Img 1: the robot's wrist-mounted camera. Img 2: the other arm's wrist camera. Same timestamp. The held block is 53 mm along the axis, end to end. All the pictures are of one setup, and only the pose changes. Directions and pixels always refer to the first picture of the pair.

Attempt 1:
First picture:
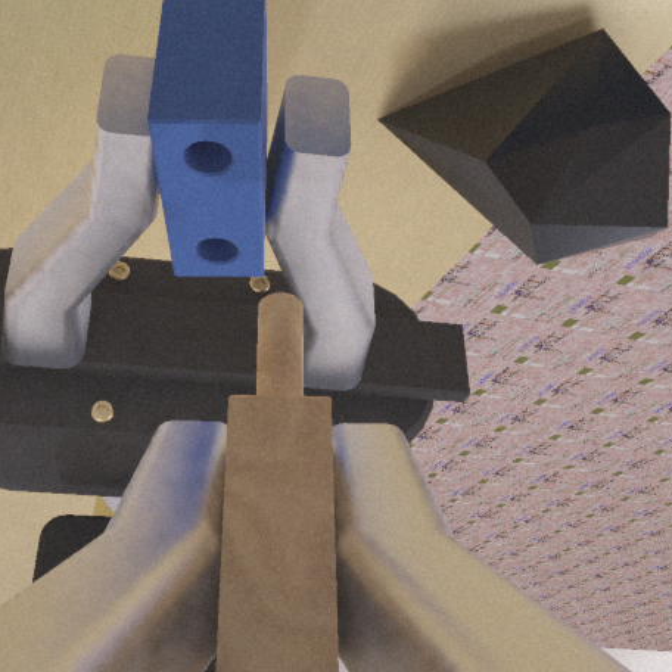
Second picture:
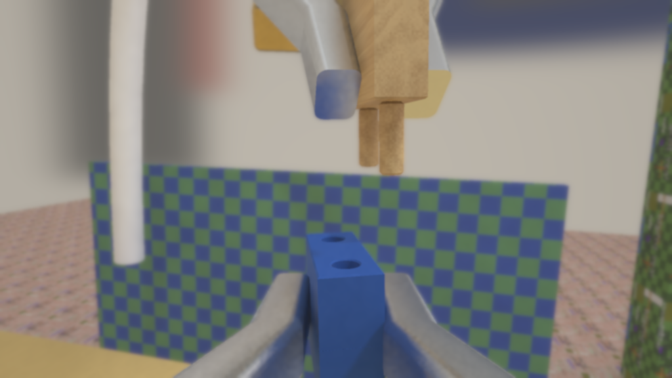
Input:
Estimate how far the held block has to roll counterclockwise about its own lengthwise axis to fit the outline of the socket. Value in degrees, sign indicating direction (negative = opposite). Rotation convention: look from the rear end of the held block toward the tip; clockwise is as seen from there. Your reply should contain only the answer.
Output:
0

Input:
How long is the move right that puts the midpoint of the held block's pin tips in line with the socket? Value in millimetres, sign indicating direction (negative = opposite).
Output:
-10.1

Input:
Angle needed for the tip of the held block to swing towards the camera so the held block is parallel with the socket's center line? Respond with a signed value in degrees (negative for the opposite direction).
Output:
0

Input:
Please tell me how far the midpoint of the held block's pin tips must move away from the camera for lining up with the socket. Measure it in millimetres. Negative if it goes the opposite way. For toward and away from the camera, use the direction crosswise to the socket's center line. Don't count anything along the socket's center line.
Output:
-2.3

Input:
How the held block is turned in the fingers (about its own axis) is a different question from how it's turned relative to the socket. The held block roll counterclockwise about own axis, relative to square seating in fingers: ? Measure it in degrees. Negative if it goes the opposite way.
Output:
0

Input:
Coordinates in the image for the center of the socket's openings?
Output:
(212, 208)

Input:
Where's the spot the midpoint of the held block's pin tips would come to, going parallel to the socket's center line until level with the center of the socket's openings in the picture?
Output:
(281, 221)

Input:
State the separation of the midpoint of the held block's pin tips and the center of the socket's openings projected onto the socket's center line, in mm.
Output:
20.4

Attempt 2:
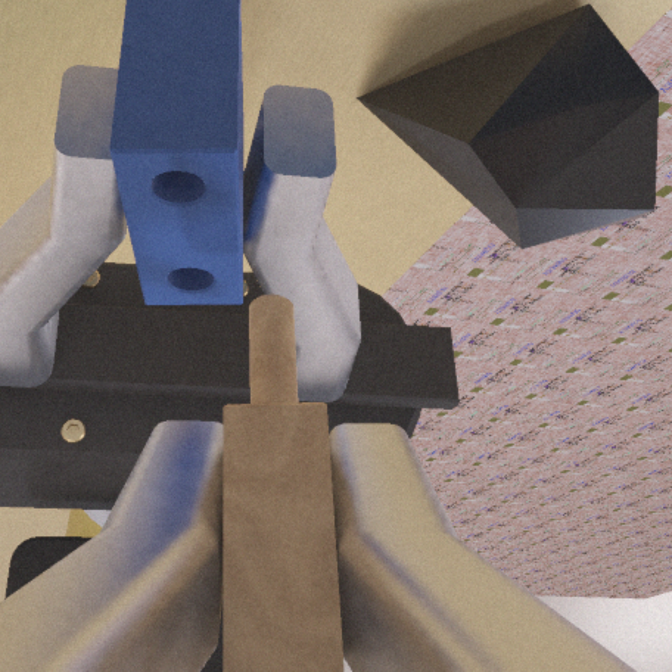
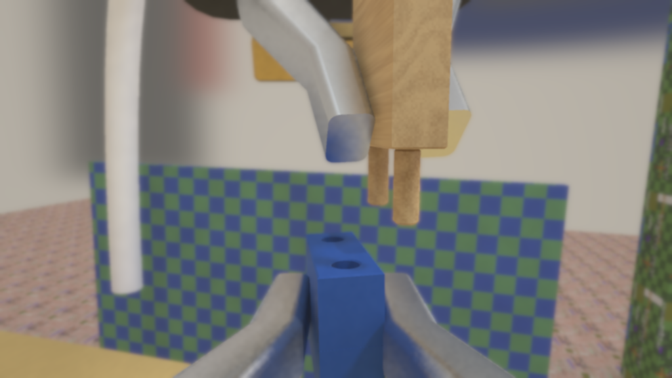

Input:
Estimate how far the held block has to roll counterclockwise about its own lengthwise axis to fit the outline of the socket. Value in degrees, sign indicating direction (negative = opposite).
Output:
-1

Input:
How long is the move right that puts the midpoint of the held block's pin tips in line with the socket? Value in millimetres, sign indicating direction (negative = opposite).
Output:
-11.5

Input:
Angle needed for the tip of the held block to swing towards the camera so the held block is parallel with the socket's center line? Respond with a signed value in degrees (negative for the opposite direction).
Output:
0

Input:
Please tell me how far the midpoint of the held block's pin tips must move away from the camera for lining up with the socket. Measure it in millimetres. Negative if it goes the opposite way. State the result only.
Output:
-7.9

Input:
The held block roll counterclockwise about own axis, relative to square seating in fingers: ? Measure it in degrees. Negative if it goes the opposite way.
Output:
0

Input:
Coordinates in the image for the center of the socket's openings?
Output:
(185, 238)

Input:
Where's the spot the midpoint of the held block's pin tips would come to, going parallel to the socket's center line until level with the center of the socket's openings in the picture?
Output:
(270, 271)

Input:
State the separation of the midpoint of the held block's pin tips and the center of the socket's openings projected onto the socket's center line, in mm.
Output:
10.8
